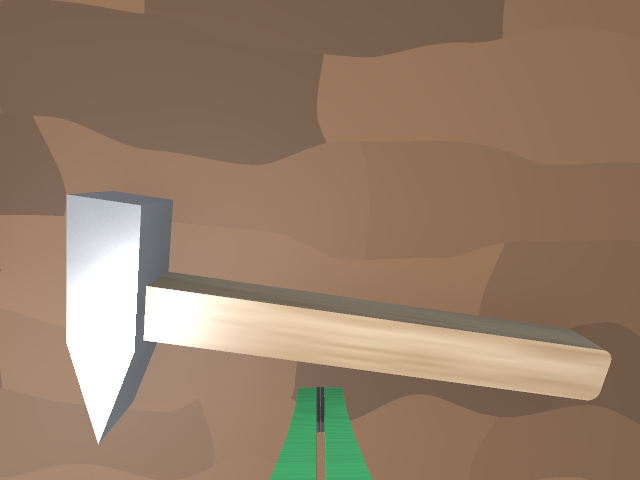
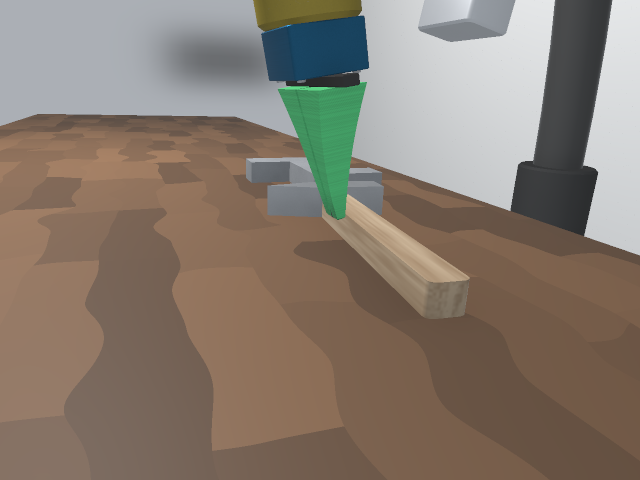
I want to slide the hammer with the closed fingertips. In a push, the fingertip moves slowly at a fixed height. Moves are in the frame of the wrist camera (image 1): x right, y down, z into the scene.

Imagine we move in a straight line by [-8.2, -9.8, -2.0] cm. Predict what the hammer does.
It slides, and turns counterclockwise by about 15° (seen from above).
